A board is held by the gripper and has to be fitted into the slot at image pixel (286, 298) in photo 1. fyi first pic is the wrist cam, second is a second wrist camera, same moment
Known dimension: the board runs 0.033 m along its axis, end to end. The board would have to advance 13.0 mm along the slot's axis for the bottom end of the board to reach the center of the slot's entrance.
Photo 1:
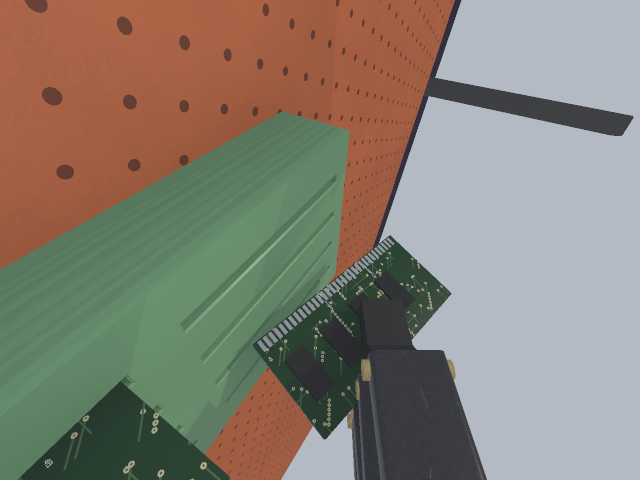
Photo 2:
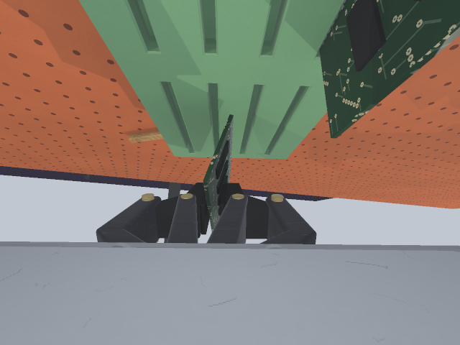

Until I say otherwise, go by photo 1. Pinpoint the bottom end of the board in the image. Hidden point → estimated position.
(331, 281)
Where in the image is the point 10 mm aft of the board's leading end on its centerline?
(350, 302)
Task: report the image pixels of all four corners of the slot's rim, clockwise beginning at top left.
(332, 239), (332, 244), (218, 385), (215, 381)
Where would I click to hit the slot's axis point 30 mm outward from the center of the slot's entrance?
(359, 339)
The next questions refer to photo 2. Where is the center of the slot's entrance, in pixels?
(215, 130)
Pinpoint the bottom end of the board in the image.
(229, 161)
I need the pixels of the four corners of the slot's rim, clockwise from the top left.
(207, 84), (217, 84), (219, 154), (214, 154)
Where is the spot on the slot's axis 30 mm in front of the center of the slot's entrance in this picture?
(213, 187)
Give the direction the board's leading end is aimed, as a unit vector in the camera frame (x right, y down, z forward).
[0.28, -0.82, 0.50]
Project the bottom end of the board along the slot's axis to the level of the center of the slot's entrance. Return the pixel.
(229, 139)
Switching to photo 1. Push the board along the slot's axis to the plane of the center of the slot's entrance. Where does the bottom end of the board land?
(301, 266)
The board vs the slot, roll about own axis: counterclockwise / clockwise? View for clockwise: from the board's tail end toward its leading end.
counterclockwise
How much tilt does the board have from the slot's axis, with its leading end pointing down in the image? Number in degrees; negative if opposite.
-20.5
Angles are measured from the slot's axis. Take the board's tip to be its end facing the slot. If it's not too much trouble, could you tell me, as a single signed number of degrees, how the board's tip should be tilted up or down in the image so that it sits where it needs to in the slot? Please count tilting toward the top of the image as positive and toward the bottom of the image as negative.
-20.5°
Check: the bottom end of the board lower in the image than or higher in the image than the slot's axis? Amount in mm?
higher, 12.9 mm
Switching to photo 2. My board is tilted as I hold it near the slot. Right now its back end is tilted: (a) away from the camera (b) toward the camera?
b
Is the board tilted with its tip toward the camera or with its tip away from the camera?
It's tilted 14.5° with its tip away from the camera.
